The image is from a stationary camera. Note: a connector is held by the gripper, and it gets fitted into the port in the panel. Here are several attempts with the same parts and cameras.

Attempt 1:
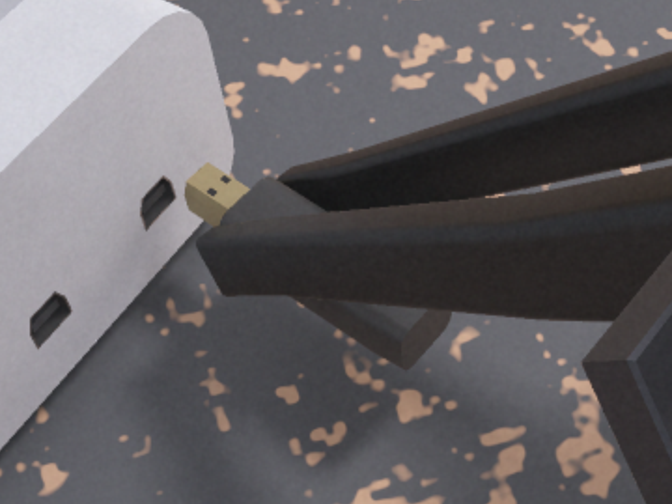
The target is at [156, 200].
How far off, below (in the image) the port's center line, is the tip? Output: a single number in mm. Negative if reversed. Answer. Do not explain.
-6.3
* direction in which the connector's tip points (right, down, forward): [-0.80, -0.47, 0.37]

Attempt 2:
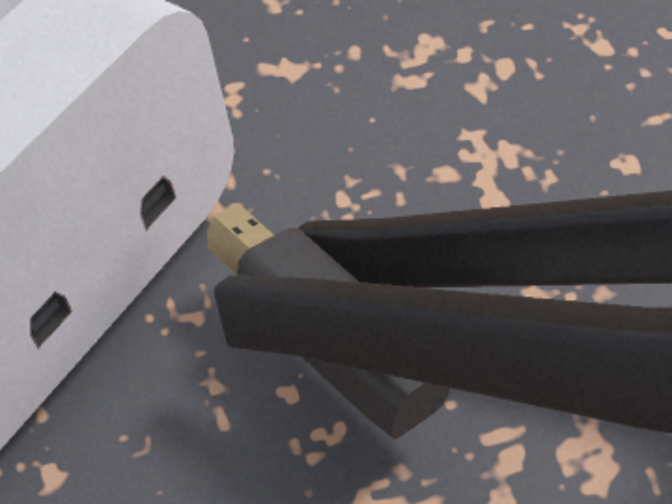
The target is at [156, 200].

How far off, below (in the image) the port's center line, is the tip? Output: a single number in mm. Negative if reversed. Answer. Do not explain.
-2.0
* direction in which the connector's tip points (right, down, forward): [-0.71, -0.56, 0.43]

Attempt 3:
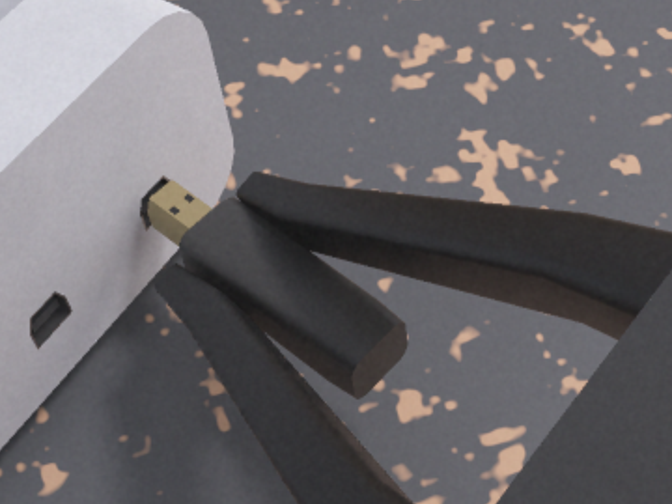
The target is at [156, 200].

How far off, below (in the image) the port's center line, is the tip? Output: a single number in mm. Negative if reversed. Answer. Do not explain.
-0.6
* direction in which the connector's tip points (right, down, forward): [-0.77, -0.50, 0.38]

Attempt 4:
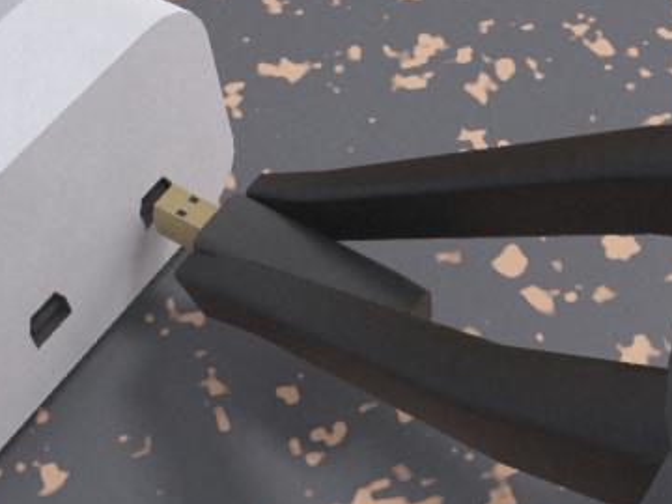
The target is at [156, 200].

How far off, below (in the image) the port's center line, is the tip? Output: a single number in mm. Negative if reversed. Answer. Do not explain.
0.0
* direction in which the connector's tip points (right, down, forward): [-0.86, -0.40, 0.31]

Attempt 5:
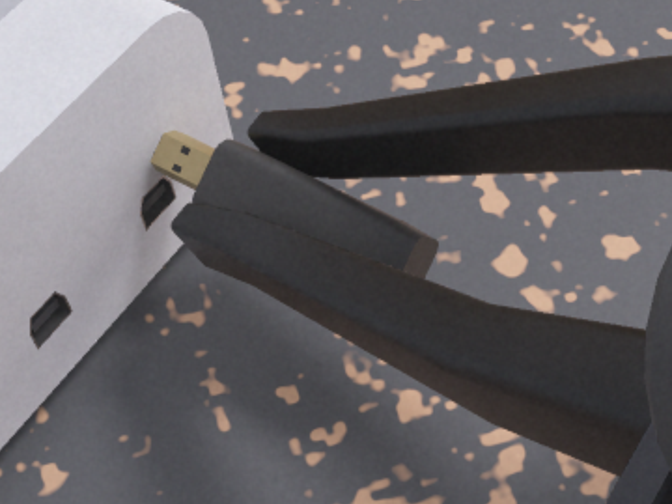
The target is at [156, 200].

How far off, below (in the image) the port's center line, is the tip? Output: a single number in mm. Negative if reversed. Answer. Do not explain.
-8.9
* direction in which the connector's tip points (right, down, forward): [-0.86, -0.40, 0.31]

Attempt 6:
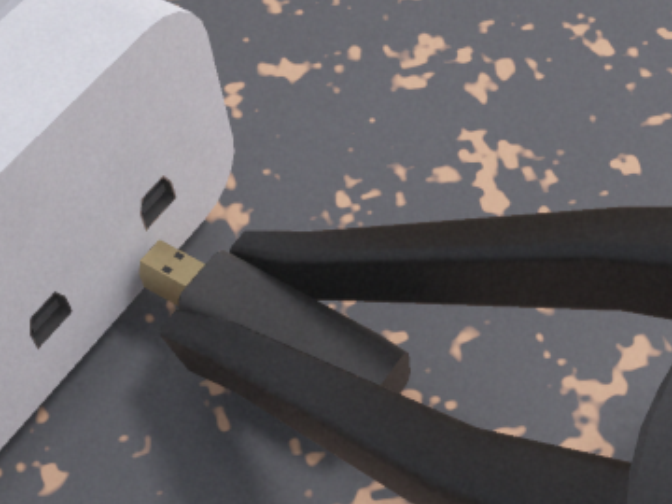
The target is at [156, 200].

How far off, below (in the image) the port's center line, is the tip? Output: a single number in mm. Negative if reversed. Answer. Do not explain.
10.0
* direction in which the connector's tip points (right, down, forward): [-0.86, -0.42, 0.30]

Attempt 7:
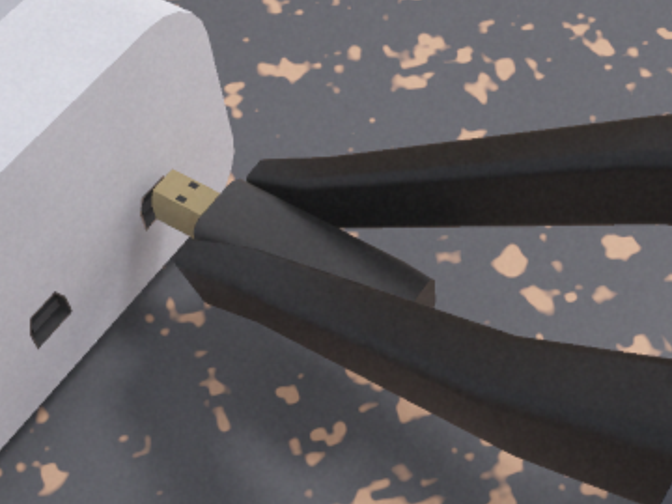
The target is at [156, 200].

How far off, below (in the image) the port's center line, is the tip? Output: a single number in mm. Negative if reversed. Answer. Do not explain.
-2.2
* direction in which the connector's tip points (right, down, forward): [-0.86, -0.41, 0.29]

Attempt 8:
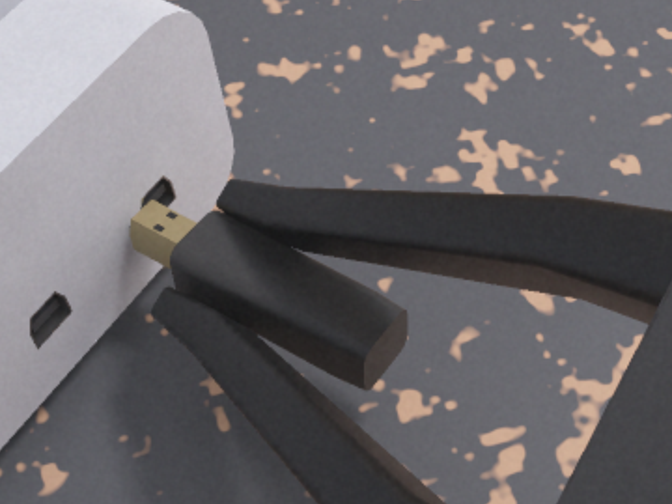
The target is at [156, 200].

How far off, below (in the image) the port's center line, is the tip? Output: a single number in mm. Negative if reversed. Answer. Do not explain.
4.5
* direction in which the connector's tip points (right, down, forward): [-0.86, -0.41, 0.32]
